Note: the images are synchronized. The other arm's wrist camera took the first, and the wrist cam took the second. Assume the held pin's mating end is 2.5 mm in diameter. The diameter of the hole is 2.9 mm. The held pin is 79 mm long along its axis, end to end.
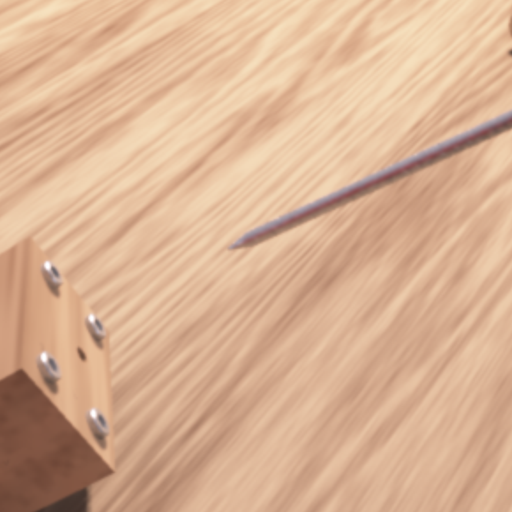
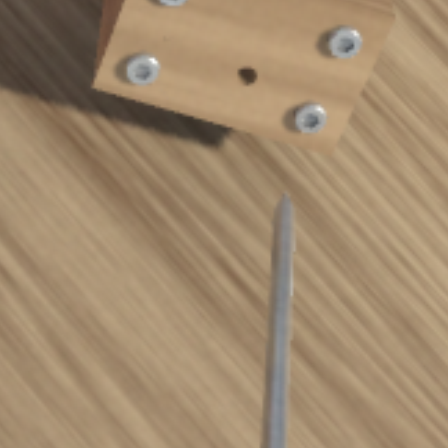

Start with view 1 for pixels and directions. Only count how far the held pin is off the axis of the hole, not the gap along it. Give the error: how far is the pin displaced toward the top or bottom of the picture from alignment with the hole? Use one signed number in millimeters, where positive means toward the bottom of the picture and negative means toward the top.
-3.7 mm
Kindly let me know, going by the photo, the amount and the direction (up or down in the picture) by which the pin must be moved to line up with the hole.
Down, 3.7 mm
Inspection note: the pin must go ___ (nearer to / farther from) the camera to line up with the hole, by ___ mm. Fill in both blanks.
Nearer to, 1.1 mm
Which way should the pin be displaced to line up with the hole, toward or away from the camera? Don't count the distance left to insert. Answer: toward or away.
toward
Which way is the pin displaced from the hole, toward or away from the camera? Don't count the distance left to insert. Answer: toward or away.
away
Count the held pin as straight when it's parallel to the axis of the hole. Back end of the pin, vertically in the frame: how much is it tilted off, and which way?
4.1°, down
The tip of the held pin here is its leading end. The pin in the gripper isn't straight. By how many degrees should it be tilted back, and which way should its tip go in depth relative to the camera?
3.0°, tip toward the camera
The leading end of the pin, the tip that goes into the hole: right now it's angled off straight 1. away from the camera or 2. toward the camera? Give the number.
1
